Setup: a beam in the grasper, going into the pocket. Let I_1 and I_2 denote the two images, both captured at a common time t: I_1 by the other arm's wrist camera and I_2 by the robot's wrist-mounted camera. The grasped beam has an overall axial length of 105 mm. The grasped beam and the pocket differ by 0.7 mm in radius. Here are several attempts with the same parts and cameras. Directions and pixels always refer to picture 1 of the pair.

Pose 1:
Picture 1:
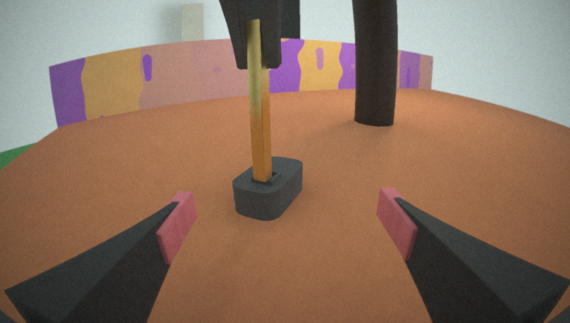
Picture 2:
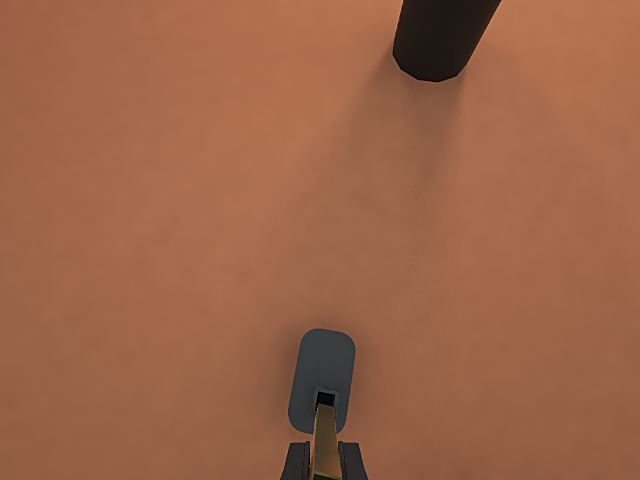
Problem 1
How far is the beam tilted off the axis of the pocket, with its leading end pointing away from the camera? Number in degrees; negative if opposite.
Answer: 0.0

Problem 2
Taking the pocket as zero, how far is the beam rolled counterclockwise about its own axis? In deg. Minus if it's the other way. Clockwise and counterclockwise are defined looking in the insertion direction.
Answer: -2.1
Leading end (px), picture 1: [262, 177]
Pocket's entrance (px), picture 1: [266, 174]

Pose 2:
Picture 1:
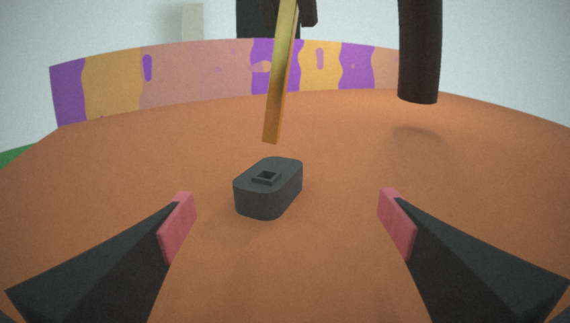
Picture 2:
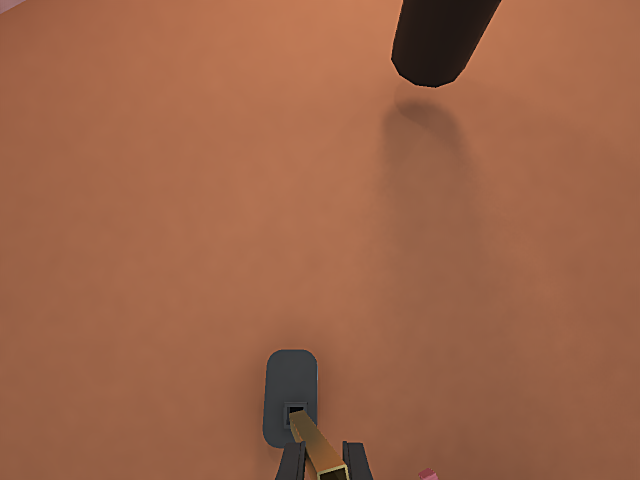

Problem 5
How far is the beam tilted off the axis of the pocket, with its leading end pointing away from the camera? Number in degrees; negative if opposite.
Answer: 8.5

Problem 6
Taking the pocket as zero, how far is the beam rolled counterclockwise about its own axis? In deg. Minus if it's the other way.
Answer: 10.9
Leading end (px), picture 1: [270, 140]
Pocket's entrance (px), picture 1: [266, 174]

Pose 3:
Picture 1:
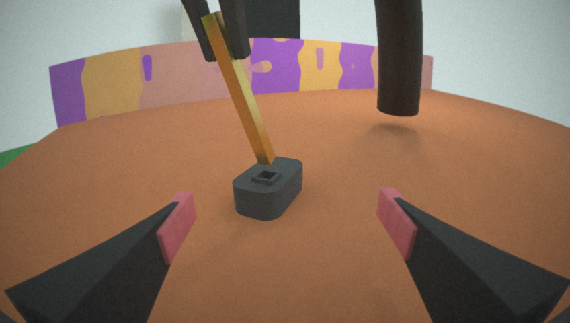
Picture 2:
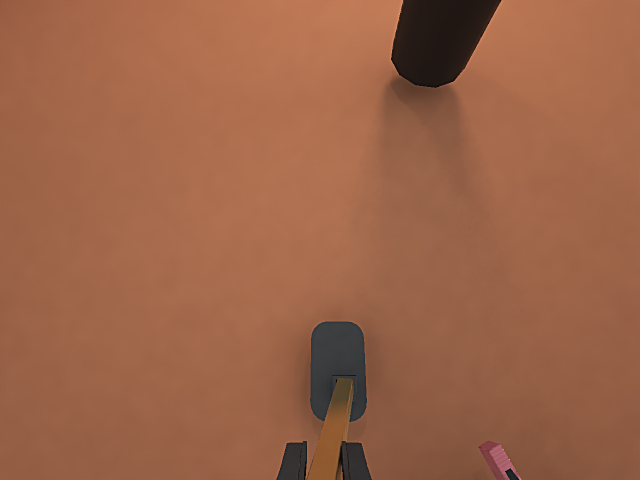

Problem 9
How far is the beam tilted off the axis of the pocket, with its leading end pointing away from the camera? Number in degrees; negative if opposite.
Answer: 11.4

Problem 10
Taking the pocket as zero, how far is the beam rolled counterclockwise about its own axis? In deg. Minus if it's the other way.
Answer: 0.0
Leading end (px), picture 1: [267, 160]
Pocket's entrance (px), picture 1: [266, 174]

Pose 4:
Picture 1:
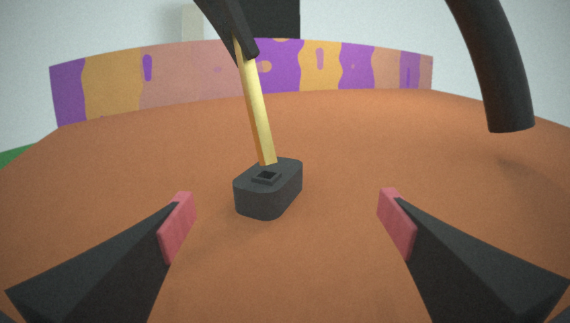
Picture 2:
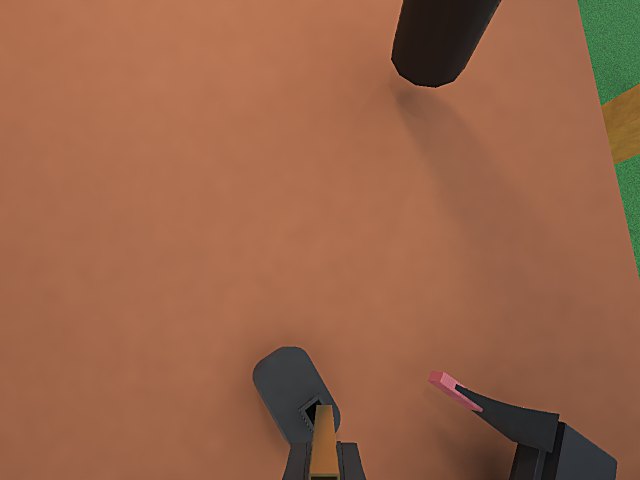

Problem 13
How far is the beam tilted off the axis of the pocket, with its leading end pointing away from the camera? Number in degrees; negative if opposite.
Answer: -17.9

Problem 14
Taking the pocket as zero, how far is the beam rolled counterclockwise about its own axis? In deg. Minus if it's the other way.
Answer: -32.5
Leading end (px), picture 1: [268, 164]
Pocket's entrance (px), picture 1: [266, 174]

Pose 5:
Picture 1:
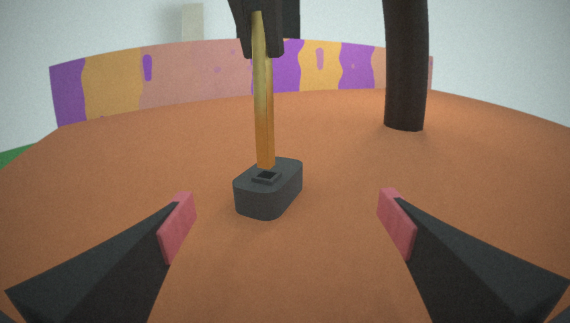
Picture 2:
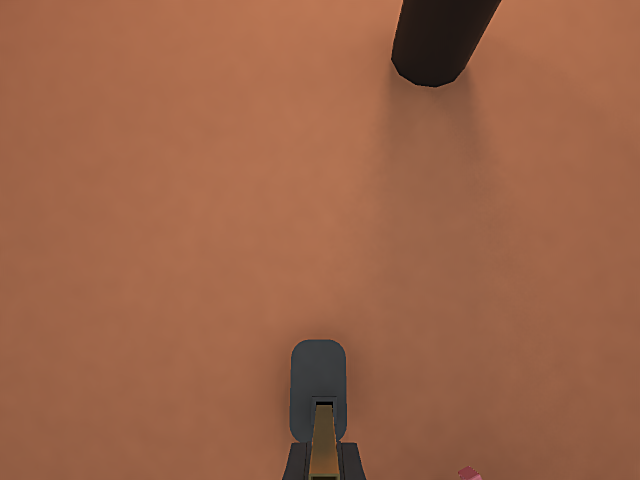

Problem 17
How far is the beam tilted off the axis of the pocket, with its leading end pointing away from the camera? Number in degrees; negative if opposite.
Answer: 0.0

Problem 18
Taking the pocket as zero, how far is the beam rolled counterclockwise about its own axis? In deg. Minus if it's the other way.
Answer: 0.0
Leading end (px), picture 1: [266, 165]
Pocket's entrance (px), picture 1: [266, 174]
